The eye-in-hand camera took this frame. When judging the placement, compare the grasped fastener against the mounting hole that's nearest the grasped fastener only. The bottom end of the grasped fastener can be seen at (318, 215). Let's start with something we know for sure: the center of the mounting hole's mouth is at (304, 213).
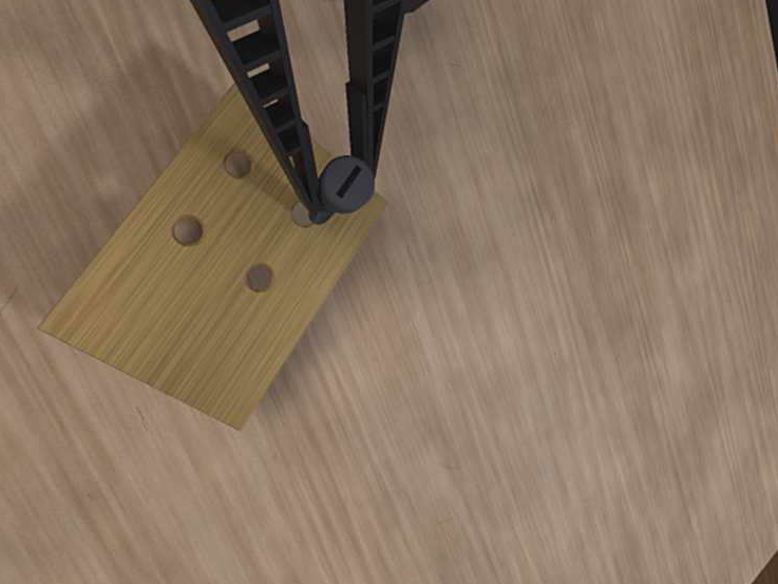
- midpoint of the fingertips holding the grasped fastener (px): (338, 189)
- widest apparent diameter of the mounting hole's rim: 24 px
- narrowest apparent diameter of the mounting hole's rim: 23 px
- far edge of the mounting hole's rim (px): (316, 211)
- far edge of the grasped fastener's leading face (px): (327, 213)
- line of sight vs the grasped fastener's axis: 14 degrees
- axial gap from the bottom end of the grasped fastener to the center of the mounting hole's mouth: 7.4 mm
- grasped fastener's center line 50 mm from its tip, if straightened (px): (372, 205)
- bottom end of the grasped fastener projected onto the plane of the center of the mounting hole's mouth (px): (312, 216)

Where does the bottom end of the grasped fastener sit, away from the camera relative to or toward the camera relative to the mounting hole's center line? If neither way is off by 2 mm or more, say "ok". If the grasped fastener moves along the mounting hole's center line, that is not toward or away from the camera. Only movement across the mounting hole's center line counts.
away

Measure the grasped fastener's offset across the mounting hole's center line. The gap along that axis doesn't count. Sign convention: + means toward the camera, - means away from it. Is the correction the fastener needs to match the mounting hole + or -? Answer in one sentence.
The correction is +.

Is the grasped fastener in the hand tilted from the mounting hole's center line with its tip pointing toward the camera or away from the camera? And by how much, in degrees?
away, 7 degrees

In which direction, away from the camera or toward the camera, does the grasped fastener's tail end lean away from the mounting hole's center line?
toward

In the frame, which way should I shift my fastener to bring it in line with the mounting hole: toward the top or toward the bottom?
top

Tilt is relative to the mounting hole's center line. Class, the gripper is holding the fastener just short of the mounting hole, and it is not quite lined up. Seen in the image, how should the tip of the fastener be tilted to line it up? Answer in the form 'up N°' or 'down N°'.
up 8°

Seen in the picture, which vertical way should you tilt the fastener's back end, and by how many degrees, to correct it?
Down, 8°
